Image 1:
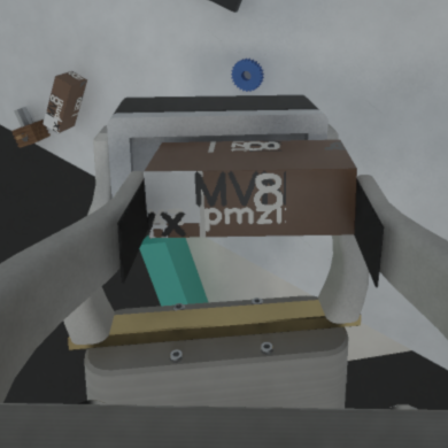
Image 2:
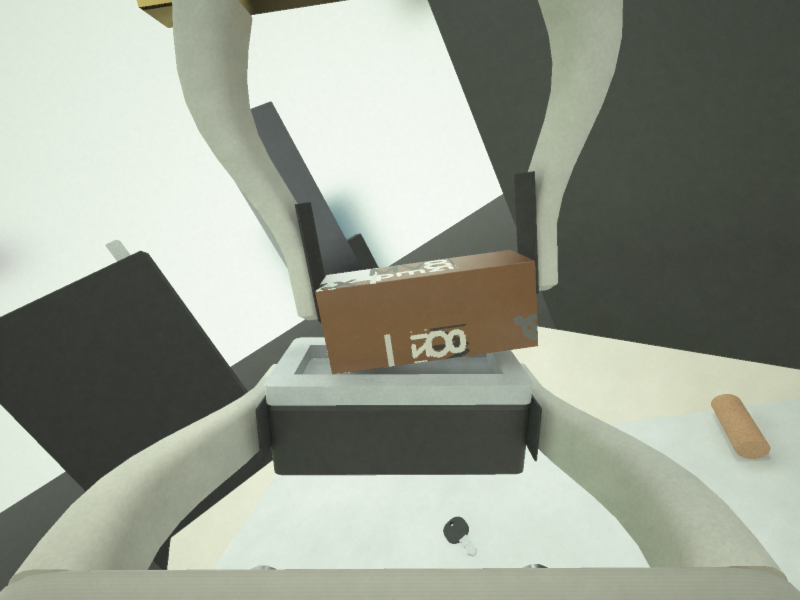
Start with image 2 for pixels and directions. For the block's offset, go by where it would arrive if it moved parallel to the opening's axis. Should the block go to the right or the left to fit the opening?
It should go to the left.

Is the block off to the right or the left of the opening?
It's off to the right.

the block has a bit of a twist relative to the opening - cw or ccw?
ccw

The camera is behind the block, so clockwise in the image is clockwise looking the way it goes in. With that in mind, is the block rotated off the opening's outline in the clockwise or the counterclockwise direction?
It's rotated off in the counterclockwise direction.

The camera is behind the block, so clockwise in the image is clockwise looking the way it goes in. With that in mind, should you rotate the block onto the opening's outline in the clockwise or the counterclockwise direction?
Rotate it in the clockwise direction.

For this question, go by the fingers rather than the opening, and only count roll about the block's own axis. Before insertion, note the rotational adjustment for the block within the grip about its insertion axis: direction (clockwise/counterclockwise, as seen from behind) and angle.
Clockwise, 2°

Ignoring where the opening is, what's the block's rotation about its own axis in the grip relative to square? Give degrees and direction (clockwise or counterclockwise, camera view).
2° counterclockwise

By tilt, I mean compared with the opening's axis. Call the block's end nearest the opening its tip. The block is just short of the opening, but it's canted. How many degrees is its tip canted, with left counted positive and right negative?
-7°

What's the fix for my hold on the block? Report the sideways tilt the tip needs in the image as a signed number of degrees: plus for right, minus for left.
-7°

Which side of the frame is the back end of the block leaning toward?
Left
